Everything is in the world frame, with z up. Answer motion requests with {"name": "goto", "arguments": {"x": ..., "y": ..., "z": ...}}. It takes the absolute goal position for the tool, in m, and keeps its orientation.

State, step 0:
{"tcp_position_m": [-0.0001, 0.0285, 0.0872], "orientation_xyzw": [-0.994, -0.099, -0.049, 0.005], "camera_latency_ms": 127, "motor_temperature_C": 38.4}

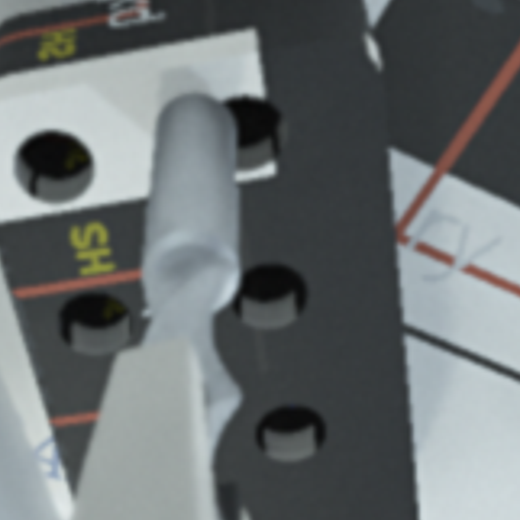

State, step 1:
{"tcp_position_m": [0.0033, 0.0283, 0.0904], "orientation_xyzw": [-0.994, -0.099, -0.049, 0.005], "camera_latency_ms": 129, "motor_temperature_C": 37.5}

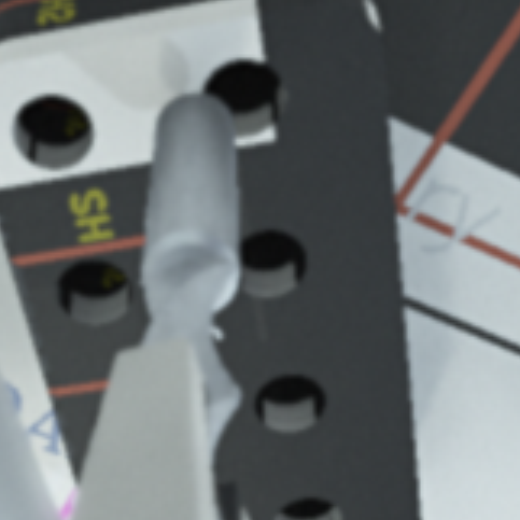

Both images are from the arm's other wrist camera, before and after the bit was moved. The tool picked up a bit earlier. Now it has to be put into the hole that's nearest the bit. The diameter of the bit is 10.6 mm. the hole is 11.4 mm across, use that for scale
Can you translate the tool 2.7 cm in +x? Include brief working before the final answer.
Now at [0.0033, 0.0283, 0.0904]
Move by [0.0270, 0.0000, 0.0000]
x: 0.0033 + 0.0270 = 0.0303
y: 0.0283 + 0.0000 = 0.0283
z: 0.0904 + 0.0000 = 0.0904
Final answer: {"name": "goto", "arguments": {"x": 0.0303, "y": 0.0283, "z": 0.0904}}
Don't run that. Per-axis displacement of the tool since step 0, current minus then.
[0.0034, -0.0002, 0.0032]
